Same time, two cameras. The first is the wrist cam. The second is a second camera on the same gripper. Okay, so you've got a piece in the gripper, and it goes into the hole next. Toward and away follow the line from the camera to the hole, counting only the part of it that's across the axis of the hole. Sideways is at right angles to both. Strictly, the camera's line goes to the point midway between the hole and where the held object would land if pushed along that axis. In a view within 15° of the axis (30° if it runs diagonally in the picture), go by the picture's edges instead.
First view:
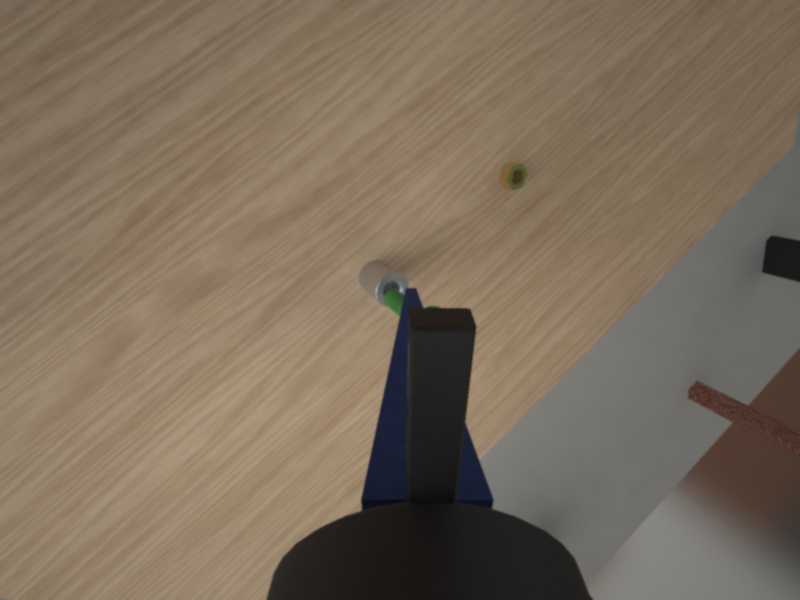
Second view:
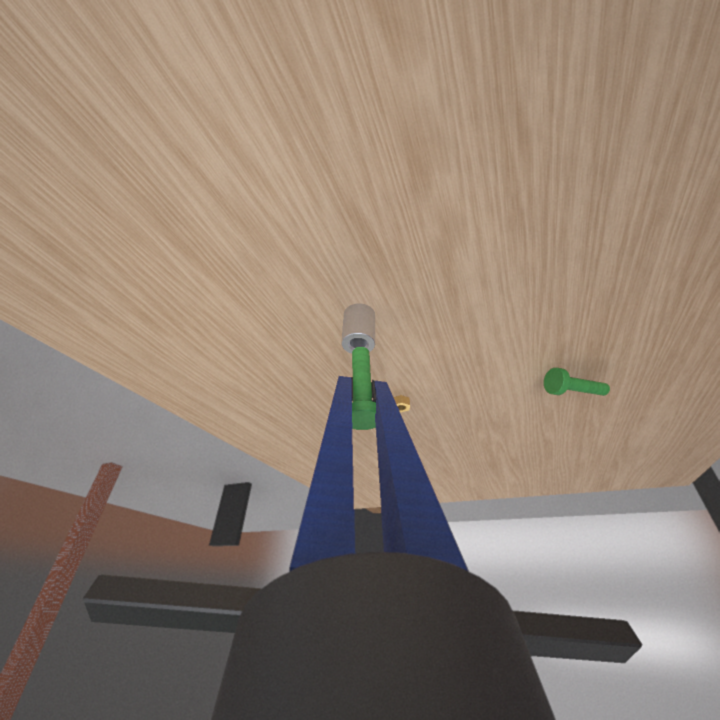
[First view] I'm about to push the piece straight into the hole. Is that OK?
Not yet. Swing the piece's rear end 4 deg away from the camera, pivoting on its leading end. Shift the piece 3.3 mm up in the image and 4.7 mm away from the camera. Then push it straight in.
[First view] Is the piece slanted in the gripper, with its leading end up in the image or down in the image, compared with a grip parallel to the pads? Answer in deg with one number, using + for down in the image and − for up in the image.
4
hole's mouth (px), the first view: [392, 290]
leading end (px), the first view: [392, 297]
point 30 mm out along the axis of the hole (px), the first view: [419, 311]
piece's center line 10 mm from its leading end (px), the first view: [400, 304]
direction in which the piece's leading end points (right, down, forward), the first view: [-0.43, -0.34, 0.84]
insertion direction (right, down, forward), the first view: [-0.47, -0.37, 0.80]
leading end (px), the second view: [360, 352]
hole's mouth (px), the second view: [358, 344]
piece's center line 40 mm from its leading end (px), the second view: [362, 410]
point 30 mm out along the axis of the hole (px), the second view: [356, 384]
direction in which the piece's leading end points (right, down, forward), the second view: [-0.01, -0.80, 0.60]
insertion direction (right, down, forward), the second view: [0.04, -0.82, 0.58]
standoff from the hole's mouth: 10.6 mm
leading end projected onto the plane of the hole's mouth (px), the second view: [361, 339]
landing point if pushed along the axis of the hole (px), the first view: [384, 291]
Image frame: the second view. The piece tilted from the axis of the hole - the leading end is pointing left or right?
left
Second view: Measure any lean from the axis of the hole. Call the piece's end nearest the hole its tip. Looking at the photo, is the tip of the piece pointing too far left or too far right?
It's pointing too far left.
